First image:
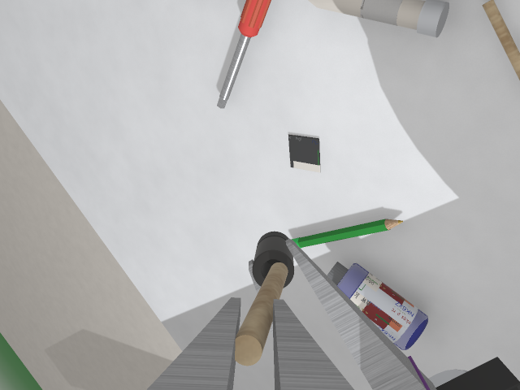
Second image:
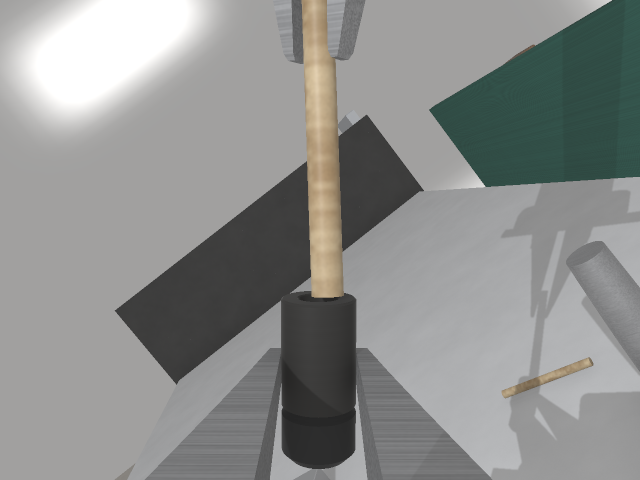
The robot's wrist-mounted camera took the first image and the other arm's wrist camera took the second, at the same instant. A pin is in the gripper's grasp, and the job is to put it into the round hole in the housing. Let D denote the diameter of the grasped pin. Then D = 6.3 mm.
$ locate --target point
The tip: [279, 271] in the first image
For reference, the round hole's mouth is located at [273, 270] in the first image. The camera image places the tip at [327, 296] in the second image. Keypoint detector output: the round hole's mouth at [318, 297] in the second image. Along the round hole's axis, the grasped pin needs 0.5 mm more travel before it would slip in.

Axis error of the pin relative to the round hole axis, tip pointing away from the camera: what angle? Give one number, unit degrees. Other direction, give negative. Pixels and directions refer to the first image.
4.3
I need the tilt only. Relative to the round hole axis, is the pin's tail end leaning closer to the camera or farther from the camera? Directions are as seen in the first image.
Closer
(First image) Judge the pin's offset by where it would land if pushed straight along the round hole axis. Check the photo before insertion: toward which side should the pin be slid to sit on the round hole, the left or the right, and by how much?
The left, 2 mm
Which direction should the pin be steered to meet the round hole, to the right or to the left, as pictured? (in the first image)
It should be steered to the left.
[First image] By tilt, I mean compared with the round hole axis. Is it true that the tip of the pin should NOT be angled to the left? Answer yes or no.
no
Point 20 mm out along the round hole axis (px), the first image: [271, 290]
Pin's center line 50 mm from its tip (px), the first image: [260, 316]
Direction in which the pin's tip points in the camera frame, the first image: [0.14, -0.05, 0.99]
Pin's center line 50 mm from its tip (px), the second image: [319, 42]
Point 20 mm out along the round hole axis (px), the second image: [318, 196]
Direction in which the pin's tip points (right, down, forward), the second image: [0.03, 1.00, -0.02]
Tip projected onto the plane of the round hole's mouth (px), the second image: [327, 298]
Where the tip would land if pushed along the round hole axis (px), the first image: [279, 270]
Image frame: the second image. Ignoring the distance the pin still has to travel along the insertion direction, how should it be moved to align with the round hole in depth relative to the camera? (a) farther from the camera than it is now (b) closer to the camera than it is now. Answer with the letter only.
a
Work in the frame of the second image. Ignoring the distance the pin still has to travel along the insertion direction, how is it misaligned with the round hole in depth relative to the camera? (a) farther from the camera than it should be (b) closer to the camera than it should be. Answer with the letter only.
b
